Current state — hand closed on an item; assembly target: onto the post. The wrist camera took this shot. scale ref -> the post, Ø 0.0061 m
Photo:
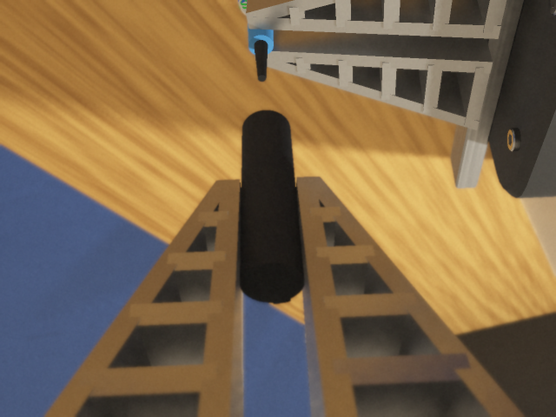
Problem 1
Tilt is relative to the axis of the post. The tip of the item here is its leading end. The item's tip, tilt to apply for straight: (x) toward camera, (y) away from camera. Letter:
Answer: x
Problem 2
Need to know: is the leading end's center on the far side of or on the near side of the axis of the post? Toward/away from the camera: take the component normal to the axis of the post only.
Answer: Near side
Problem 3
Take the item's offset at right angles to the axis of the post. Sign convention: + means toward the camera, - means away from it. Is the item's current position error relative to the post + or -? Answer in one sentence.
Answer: The error is +.
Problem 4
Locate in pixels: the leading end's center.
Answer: (266, 129)
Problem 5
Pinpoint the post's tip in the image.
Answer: (262, 78)
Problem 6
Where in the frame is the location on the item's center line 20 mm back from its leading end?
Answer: (269, 203)
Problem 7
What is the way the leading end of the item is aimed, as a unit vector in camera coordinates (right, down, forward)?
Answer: [-0.04, -0.70, 0.71]
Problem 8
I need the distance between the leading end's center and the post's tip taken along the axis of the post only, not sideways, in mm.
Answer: 16.0 mm
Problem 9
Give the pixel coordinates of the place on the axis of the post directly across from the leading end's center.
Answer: (263, 134)
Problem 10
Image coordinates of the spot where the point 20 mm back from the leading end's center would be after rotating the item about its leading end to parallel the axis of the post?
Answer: (269, 215)
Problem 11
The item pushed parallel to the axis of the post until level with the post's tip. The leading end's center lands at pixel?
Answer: (264, 73)
